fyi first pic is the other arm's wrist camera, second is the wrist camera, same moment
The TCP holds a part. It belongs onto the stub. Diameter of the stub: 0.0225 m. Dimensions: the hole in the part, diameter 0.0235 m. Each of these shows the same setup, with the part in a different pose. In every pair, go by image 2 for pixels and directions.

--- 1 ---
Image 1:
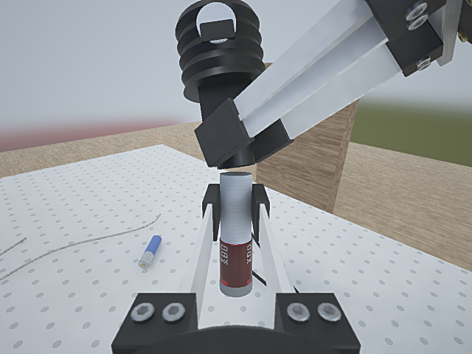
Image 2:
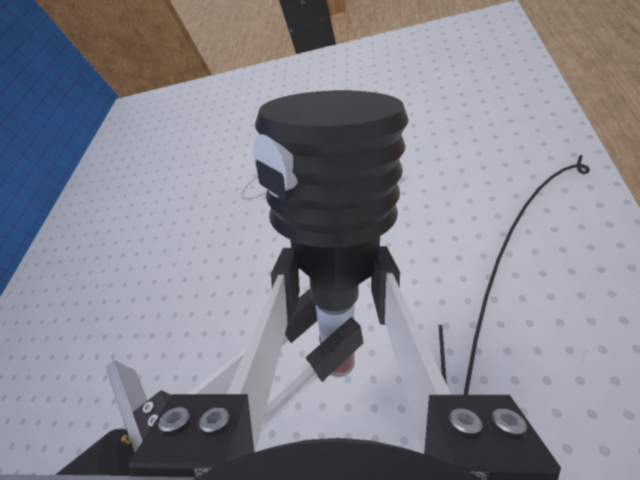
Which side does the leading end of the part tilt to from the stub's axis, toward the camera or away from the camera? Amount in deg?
toward, 11.1°

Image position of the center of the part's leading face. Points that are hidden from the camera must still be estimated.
(334, 293)

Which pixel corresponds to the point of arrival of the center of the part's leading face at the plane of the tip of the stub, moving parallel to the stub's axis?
(334, 297)

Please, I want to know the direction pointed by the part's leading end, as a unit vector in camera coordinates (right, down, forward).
[0.04, 0.81, 0.58]

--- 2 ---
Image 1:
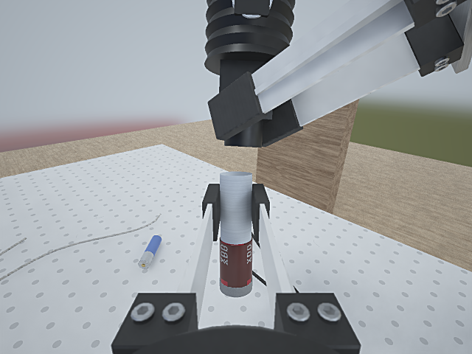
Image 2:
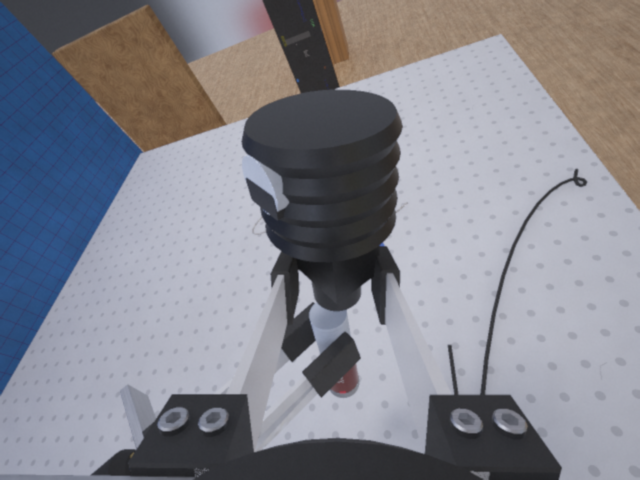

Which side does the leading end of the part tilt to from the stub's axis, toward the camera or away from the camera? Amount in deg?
away, 1.7°

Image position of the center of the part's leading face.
(337, 291)

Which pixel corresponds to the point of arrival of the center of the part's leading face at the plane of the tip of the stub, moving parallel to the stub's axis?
(341, 312)

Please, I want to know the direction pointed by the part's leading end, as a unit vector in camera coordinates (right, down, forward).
[0.10, 0.74, 0.66]

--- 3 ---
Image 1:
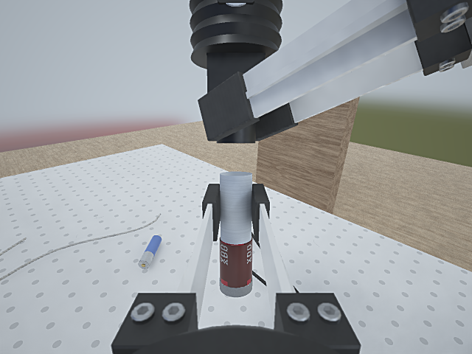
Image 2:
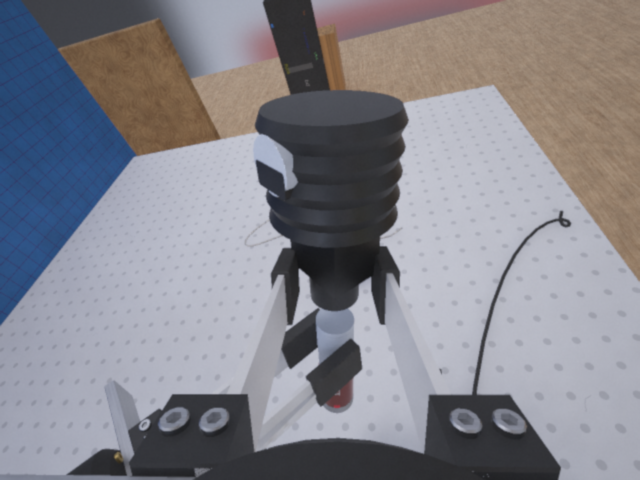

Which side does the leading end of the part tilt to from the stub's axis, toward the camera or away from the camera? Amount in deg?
0.0°

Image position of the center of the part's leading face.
(334, 293)

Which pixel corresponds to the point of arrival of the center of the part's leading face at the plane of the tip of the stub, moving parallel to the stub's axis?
(335, 318)

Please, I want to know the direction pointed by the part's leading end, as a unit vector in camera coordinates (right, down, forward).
[0.04, 0.81, 0.58]

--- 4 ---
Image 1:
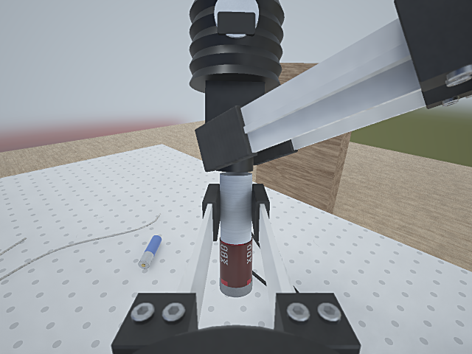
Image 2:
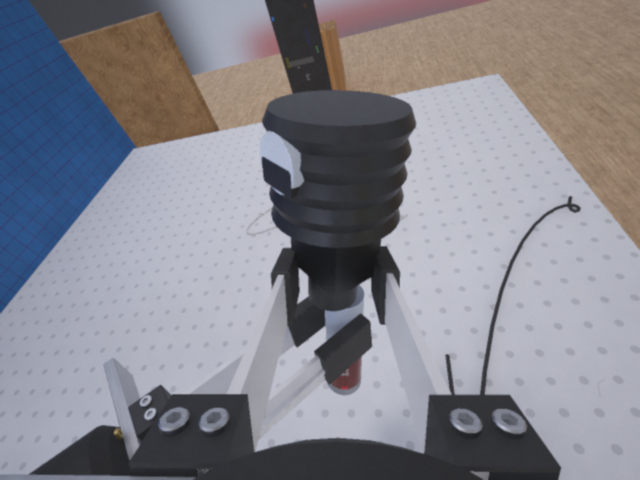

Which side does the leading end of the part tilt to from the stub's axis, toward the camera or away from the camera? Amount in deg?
toward, 0.2°

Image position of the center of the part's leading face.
(332, 293)

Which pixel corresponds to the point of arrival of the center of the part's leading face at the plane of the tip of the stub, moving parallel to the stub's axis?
(332, 297)

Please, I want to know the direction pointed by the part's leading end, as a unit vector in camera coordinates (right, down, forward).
[0.00, 0.81, 0.58]

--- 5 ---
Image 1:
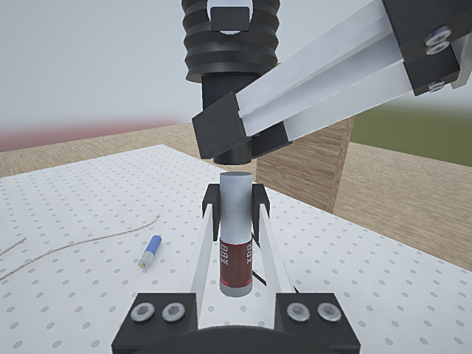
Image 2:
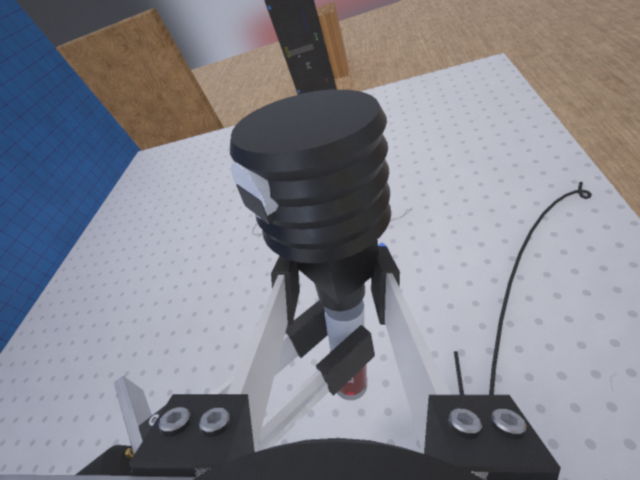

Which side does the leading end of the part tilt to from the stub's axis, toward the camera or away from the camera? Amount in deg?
away, 3.4°

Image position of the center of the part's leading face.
(341, 291)

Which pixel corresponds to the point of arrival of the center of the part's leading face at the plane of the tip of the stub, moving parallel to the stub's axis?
(342, 301)

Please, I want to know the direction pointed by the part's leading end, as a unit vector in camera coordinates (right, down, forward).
[0.18, 0.74, 0.65]
